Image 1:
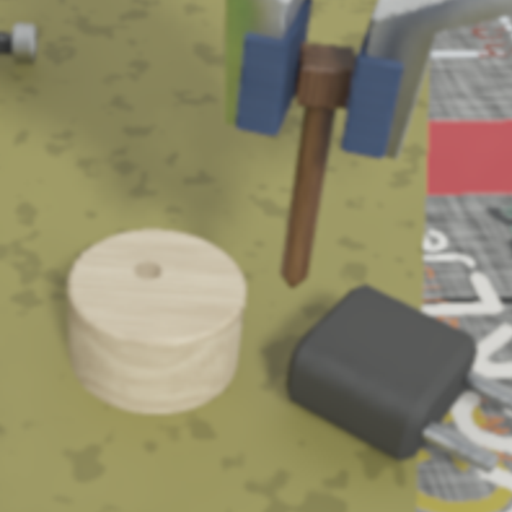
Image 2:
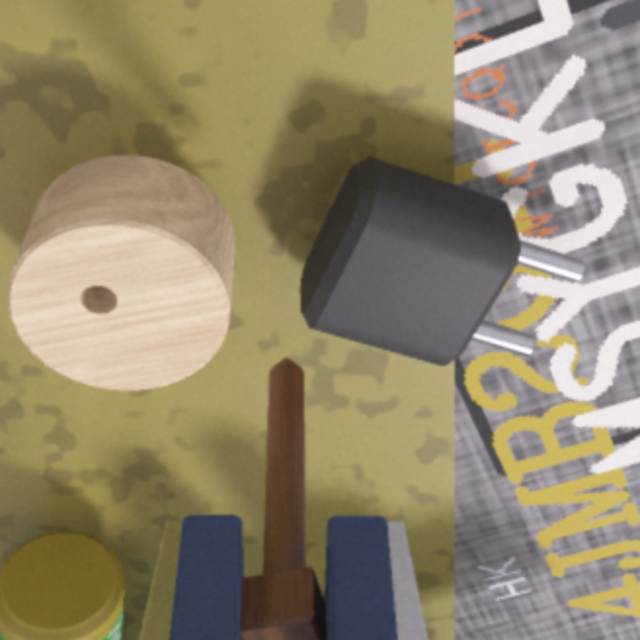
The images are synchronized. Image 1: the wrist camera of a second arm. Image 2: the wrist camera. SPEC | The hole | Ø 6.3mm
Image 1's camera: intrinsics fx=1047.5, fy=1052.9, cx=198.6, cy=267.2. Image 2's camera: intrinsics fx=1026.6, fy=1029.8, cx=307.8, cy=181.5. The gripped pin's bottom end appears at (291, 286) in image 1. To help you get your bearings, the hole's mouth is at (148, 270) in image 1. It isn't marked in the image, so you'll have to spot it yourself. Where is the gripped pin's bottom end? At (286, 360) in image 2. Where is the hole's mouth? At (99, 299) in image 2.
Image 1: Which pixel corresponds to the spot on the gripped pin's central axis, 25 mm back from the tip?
(308, 183)
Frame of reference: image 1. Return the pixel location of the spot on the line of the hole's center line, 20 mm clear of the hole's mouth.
(151, 193)
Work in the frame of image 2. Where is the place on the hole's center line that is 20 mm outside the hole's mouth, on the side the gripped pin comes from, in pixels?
(78, 384)
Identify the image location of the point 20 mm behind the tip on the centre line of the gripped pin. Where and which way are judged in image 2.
(285, 453)
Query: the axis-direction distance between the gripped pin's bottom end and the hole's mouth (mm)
8.9
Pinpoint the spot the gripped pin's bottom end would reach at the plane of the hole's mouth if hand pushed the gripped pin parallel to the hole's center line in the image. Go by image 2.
(287, 324)
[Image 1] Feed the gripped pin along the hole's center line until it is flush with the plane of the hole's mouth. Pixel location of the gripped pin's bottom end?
(286, 320)
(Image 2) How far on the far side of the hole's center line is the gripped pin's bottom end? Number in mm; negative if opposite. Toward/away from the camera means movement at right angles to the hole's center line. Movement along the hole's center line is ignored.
0.6
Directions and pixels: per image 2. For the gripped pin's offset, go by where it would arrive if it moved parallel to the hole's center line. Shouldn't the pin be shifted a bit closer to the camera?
Yes
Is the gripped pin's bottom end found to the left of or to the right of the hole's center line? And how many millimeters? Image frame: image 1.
30.1 mm right
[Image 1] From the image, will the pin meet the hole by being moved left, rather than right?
Yes
